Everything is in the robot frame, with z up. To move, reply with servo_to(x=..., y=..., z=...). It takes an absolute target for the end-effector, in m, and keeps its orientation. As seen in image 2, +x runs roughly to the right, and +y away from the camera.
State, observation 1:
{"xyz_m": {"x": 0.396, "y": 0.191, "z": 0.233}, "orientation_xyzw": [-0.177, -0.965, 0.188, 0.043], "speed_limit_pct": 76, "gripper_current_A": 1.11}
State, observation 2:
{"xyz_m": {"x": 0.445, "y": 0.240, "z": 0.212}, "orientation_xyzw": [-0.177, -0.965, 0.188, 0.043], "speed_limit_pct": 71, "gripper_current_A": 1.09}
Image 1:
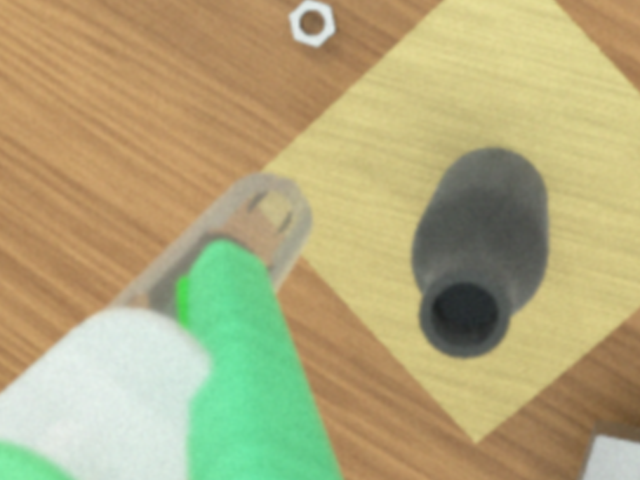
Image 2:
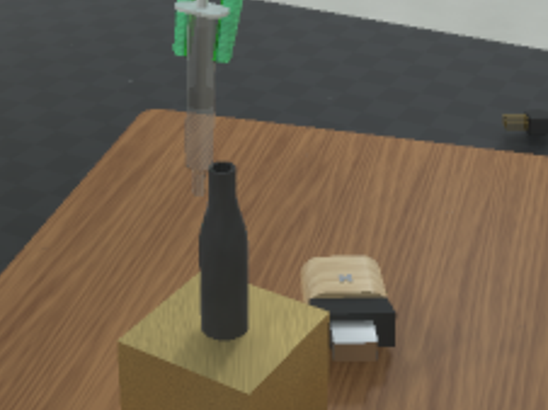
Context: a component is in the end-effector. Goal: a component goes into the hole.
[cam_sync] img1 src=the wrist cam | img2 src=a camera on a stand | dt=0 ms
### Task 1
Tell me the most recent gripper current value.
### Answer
1.09 A

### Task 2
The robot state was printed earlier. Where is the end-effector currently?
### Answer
{"x": 0.445, "y": 0.240, "z": 0.212}

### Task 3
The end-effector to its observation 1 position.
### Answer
servo_to(x=0.396, y=0.191, z=0.233)
